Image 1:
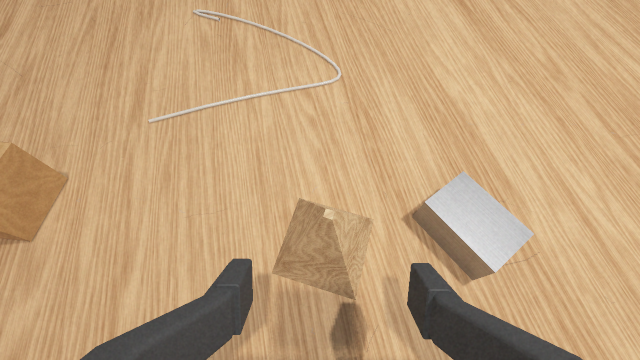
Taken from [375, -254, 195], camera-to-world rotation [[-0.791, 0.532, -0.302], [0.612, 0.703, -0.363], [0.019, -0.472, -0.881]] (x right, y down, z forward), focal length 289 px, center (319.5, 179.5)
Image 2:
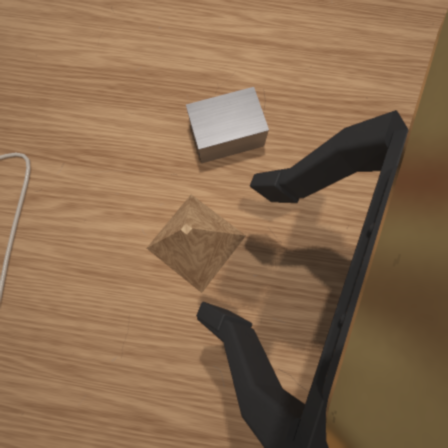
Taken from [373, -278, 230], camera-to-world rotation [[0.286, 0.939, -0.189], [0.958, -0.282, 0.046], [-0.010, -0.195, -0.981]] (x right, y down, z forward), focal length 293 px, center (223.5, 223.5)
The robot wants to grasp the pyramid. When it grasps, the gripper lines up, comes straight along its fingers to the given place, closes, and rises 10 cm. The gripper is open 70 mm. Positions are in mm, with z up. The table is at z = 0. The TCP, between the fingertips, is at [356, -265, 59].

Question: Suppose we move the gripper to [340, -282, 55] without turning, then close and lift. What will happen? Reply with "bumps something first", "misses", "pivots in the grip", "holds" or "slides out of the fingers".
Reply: misses

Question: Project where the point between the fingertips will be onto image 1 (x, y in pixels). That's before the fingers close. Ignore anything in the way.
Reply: [334, 236]

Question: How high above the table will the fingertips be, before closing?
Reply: 55 mm

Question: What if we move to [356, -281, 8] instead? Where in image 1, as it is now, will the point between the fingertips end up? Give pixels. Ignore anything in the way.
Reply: [310, 274]

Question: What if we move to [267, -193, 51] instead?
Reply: [569, 291]

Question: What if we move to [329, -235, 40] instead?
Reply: [408, 304]
